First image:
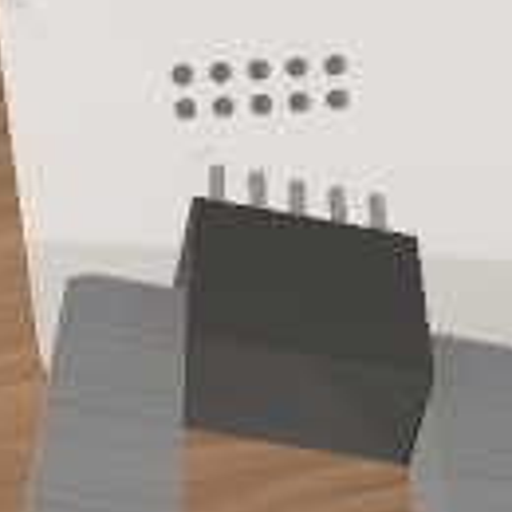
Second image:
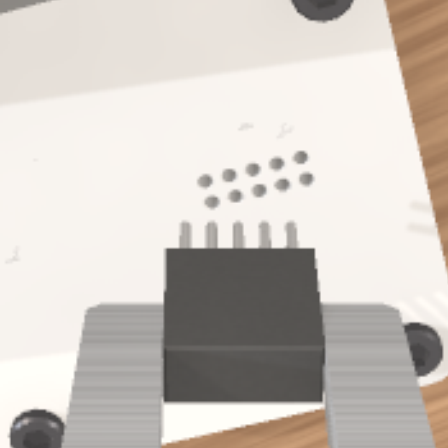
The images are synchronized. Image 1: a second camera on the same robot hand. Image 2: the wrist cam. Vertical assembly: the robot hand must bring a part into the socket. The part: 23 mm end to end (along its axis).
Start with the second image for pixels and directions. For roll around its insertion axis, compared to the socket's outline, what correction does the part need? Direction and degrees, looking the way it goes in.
Counterclockwise 16°
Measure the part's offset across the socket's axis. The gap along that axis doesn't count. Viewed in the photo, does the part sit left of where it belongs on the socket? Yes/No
Yes
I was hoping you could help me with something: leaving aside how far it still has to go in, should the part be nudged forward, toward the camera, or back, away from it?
back
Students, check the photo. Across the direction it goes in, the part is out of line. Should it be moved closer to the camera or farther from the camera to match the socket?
Farther
